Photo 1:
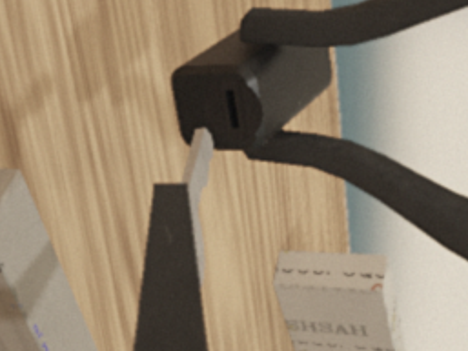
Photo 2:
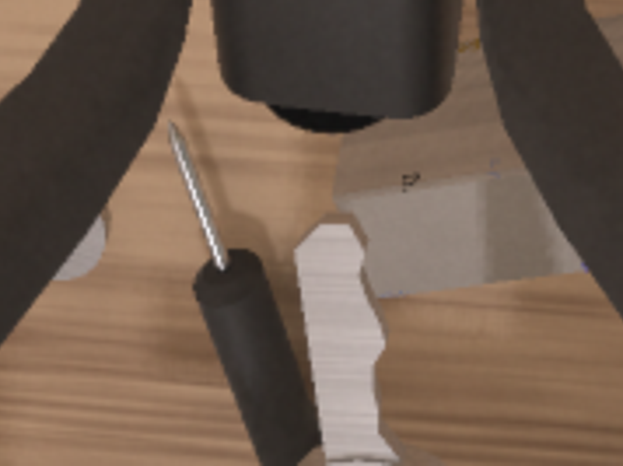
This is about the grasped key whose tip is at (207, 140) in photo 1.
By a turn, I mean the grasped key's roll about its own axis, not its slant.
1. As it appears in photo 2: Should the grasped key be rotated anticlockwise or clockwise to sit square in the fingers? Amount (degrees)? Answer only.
14° anticlockwise

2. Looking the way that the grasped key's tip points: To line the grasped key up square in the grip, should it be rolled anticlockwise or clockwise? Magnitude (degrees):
14° clockwise

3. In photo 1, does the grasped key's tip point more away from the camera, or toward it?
Away

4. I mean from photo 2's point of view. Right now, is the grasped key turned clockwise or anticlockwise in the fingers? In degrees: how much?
14° clockwise
